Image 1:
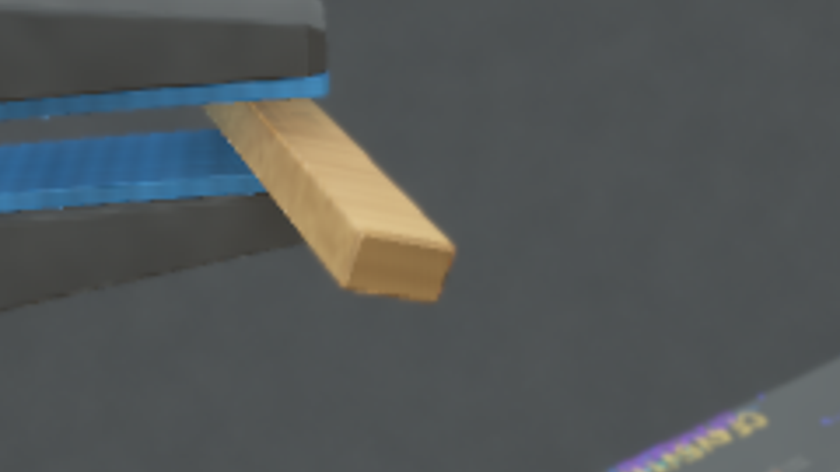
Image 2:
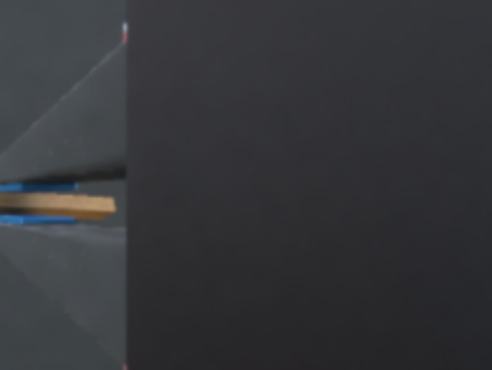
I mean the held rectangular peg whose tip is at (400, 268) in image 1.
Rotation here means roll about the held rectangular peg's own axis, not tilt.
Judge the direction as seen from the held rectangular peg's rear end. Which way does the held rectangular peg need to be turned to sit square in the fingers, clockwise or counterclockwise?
Clockwise

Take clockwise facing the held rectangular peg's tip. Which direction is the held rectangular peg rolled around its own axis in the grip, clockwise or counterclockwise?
Clockwise

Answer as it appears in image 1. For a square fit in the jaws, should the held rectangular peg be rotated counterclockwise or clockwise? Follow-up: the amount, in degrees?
19.4 degrees counterclockwise
